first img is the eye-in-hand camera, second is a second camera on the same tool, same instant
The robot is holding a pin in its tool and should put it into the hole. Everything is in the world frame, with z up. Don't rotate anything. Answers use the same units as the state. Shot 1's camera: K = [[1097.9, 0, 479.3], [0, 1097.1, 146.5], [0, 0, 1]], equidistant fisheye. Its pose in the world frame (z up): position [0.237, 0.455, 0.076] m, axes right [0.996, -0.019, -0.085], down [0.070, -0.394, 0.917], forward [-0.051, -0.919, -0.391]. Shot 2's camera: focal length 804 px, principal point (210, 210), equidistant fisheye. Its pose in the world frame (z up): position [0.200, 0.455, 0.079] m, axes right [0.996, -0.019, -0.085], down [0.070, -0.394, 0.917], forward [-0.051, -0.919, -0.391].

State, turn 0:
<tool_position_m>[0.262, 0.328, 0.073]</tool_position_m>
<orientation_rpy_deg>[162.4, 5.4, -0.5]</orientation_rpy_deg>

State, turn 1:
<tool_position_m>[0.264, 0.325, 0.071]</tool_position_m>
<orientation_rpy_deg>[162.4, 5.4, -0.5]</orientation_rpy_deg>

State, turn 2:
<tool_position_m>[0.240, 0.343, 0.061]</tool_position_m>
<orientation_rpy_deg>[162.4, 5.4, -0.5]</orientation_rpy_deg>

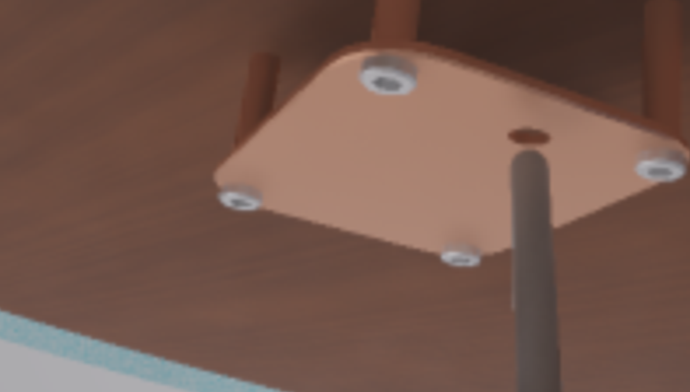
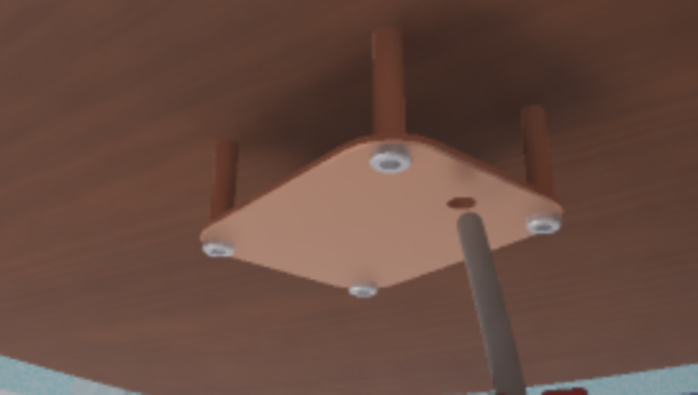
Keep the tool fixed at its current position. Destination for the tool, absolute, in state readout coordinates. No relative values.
[0.240, 0.343, 0.061]

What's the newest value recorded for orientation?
[162.4, 5.4, -0.5]

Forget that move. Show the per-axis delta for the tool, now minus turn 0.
[-0.022, 0.015, -0.012]
